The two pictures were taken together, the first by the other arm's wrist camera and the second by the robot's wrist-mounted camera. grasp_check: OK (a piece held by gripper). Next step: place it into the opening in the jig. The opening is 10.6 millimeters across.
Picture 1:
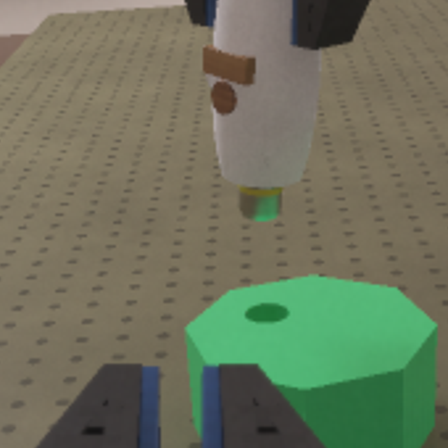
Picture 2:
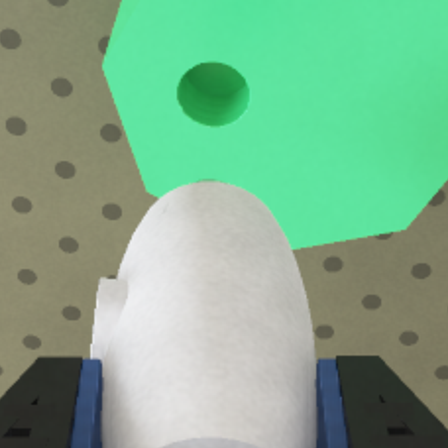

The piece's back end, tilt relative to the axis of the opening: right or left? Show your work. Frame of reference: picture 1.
Tip at (259, 214)
30 mm back along its center line: (265, 82)
If it were straight, that would be at (252, 82)
The difference has a component of 13.2 px right
At about 4.71 px/mm, that's 13.2 / 4.71 = 2.8 mm
Its back end leans asin(2.8 / 30) = 5° that way, so its tip points left
Answer: right

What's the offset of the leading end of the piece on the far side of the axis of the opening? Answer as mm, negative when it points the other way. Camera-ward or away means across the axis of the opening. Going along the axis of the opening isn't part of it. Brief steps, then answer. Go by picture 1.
Picture 1: tip at (259, 214), opening at (267, 312)
Picture 2: tip at (209, 205), opening at (213, 95)
Let g be the gap along the axis, d the offset away from picture 1's camera, and s the offset to the right in picture 1
s ≈ -0.5 mm
In picture 1 it looks 22.1 mm out along the axis: 0.9 g + 0.44 d = 22.1
In picture 2 it looks 14.1 mm out along the axis: 0.48 g - 0.56 d - 0.67 s = 14.1
Solving: g = 25.8 mm, d = -2.5 mm
Answer: -2.5
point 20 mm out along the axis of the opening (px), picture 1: (263, 234)
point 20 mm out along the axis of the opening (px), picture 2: (203, 168)
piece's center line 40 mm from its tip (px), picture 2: (209, 401)
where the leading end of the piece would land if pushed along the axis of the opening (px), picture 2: (221, 107)
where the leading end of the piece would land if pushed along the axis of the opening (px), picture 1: (265, 317)

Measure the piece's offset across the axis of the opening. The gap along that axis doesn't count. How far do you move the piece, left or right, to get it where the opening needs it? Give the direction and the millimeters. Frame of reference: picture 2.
1.4 mm left

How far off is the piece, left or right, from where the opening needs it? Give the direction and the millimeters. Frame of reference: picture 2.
1.4 mm right

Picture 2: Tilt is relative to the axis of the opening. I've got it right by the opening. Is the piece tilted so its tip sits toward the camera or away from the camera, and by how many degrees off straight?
Tip away from the camera, 4°
